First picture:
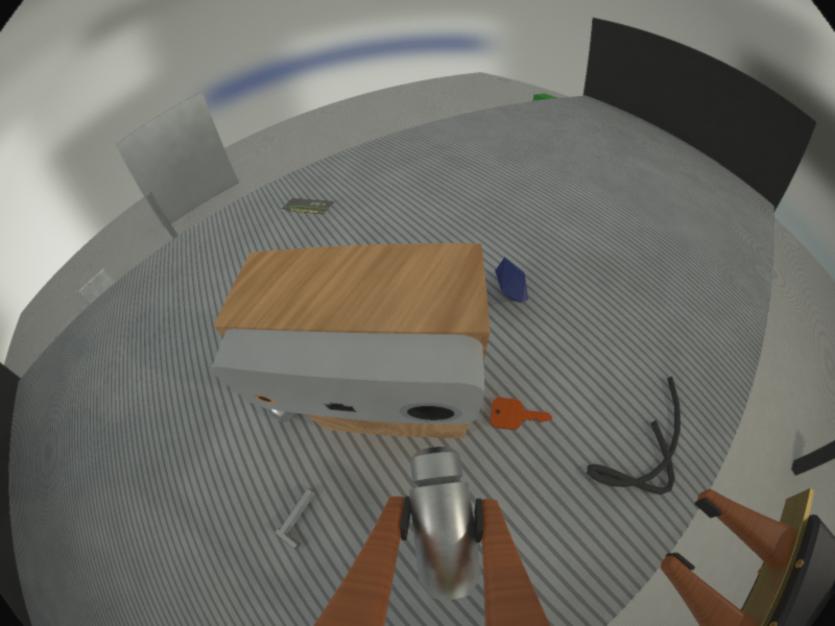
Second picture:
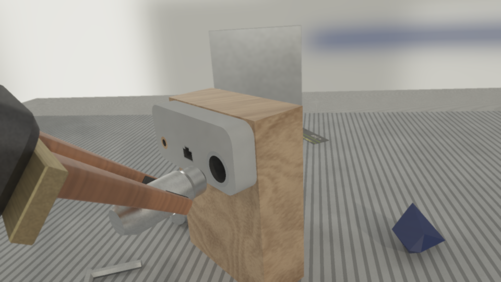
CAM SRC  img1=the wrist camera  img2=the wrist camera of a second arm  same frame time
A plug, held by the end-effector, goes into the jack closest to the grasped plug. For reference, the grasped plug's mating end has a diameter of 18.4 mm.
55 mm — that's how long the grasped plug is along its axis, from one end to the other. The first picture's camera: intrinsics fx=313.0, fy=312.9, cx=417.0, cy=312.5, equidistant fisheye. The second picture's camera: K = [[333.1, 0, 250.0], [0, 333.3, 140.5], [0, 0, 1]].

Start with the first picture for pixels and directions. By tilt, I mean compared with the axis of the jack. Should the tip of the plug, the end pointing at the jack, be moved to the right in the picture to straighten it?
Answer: Yes
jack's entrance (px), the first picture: (430, 413)
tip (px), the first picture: (434, 450)
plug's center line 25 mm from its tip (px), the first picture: (442, 515)
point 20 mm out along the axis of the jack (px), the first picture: (428, 463)
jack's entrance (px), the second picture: (217, 169)
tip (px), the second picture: (199, 178)
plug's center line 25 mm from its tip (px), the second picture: (166, 195)
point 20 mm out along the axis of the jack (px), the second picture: (190, 180)
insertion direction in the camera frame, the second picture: [0.76, -0.28, 0.59]
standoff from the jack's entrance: 14.7 mm
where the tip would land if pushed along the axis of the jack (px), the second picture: (219, 170)
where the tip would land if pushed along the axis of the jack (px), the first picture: (435, 413)

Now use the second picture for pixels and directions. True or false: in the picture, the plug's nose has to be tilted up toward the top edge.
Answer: False

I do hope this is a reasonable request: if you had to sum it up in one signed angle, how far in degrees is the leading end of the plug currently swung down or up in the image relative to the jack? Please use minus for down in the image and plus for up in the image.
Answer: +5.2°

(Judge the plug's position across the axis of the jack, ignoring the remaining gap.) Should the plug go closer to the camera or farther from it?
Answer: Farther

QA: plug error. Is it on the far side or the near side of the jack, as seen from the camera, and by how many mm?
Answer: Near side, 1.7 mm
